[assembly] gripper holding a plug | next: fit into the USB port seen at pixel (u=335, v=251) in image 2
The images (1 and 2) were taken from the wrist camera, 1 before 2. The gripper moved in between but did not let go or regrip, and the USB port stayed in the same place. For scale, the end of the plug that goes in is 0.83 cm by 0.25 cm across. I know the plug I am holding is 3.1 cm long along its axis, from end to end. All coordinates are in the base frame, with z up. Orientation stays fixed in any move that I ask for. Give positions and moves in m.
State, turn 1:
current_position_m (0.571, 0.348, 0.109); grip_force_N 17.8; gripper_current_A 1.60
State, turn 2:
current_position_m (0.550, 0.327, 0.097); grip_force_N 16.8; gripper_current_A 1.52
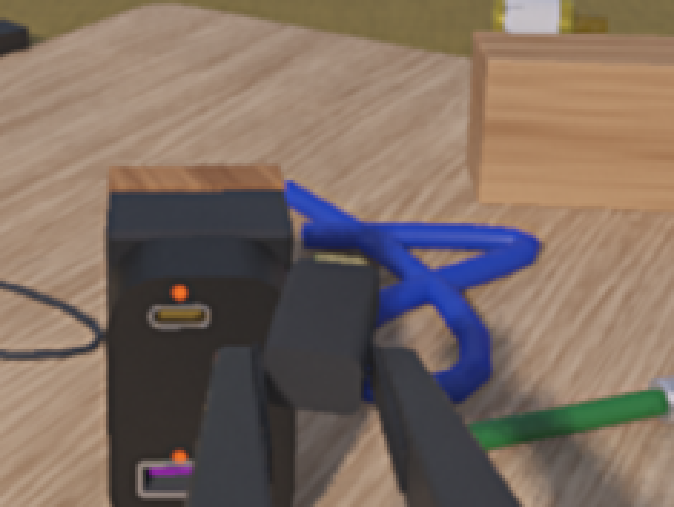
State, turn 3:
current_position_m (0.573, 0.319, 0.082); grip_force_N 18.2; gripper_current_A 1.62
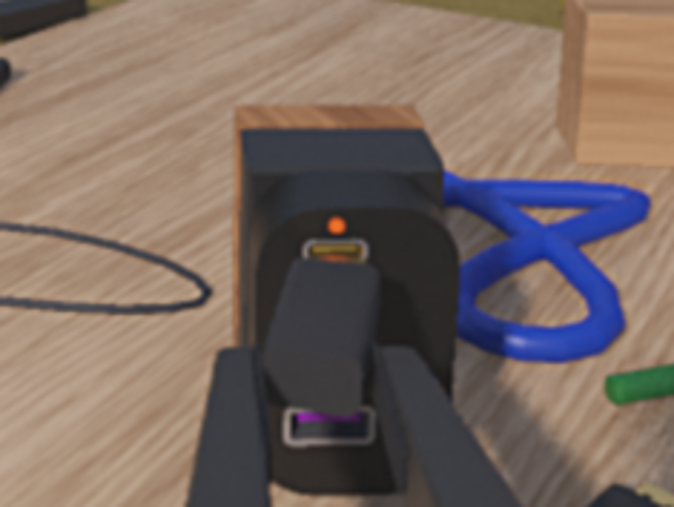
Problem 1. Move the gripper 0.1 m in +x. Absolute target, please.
(0.673, 0.319, 0.082)
